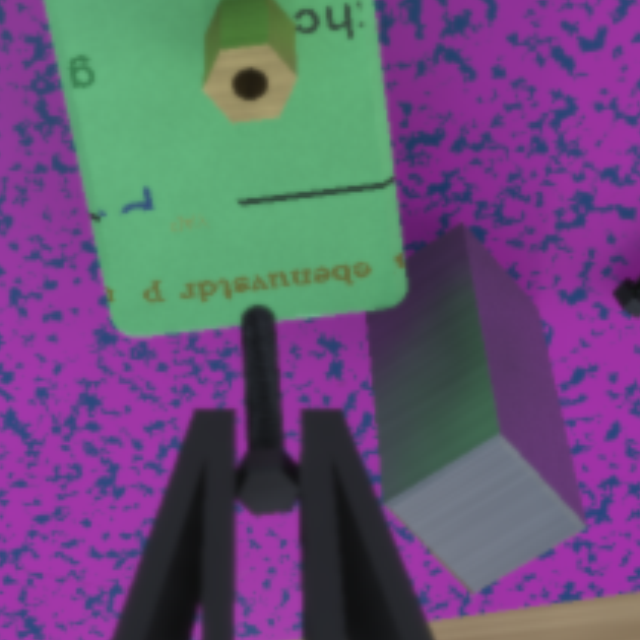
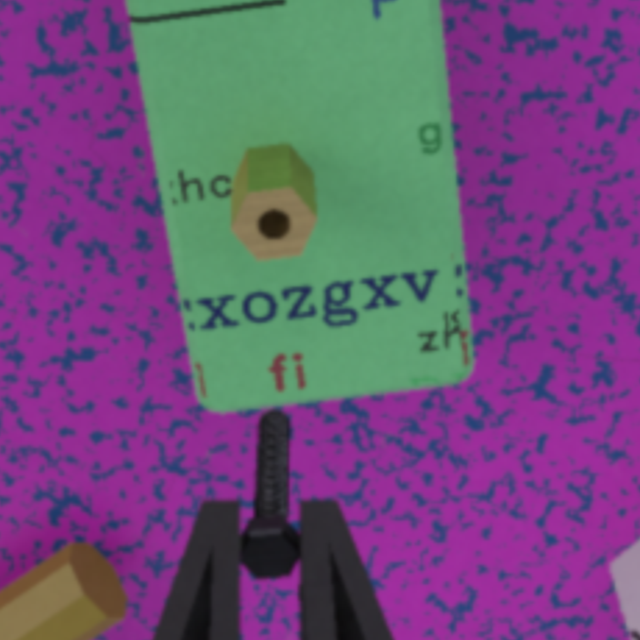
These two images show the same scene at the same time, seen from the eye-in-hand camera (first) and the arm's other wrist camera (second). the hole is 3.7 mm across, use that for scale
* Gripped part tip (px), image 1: (257, 318)
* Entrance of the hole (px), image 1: (250, 84)
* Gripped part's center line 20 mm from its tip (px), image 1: (267, 478)
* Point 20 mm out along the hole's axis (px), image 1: (250, 185)
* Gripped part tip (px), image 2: (274, 422)
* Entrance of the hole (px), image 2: (274, 224)
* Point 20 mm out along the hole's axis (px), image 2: (276, 310)
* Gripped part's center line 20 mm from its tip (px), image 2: (269, 544)
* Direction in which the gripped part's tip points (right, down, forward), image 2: [0.03, -0.44, 0.90]
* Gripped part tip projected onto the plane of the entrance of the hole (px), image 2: (269, 224)
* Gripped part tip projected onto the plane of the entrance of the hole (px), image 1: (255, 84)
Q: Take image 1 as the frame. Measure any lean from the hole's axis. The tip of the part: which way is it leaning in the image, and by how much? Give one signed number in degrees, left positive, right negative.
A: 2°
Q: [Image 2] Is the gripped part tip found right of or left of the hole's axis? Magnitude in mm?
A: Left, 1 mm
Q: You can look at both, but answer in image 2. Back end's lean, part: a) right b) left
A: b
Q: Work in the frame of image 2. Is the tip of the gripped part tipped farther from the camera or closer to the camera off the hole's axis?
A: Farther
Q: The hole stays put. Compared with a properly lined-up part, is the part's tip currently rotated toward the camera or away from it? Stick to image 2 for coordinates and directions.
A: The tip is rotated 2° away from the camera.
